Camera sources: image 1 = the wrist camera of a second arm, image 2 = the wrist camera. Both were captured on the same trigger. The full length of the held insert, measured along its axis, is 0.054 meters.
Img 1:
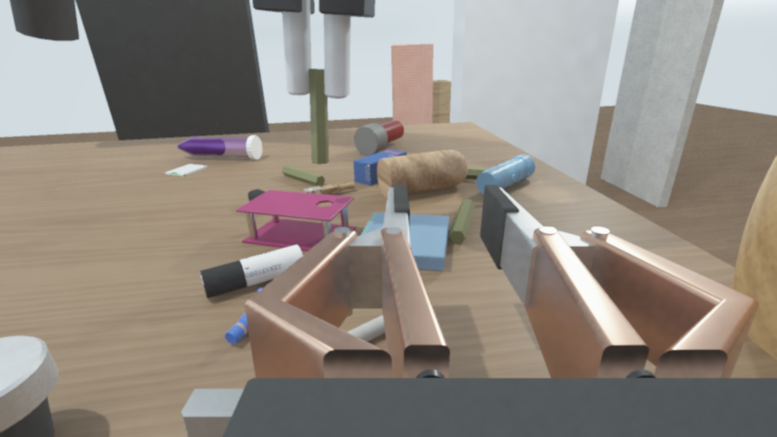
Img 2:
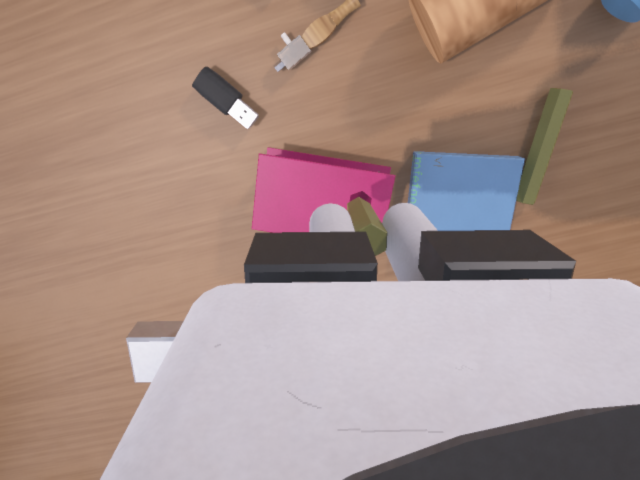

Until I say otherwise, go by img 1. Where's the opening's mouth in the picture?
(324, 203)
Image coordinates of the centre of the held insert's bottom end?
(320, 162)
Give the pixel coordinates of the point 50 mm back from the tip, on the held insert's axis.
(318, 75)
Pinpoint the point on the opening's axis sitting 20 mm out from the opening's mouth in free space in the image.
(321, 172)
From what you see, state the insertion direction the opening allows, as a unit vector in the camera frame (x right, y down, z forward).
[0.03, 0.91, 0.41]
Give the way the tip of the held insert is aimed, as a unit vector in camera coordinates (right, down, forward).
[-0.03, 0.95, 0.32]
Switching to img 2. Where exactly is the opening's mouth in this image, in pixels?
(360, 202)
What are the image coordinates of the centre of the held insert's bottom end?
(358, 209)
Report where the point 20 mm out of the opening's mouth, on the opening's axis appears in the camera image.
(361, 214)
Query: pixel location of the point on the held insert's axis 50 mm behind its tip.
(369, 238)
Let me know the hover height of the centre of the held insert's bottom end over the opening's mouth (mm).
25.2 mm
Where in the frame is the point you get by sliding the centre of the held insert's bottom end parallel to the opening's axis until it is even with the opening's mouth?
(357, 195)
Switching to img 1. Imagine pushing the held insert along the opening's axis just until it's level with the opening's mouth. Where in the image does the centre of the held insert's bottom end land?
(324, 201)
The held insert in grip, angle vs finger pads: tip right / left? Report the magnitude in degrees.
right, 2°
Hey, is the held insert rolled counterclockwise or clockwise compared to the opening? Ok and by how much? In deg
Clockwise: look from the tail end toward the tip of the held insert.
counterclockwise, 9°
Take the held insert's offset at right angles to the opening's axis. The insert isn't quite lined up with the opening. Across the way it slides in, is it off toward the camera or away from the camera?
away
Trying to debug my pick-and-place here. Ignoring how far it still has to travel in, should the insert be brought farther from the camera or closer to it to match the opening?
Closer
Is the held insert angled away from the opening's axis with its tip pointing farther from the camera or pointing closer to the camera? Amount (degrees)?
closer, 5°
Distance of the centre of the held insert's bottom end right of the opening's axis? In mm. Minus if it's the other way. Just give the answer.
-0.2
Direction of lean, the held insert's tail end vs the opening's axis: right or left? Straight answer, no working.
right
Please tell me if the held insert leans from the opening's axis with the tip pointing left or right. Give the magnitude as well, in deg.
left, 4°
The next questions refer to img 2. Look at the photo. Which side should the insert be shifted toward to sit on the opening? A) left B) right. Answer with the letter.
B
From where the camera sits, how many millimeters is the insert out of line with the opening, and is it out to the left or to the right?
1.5 mm, to the left
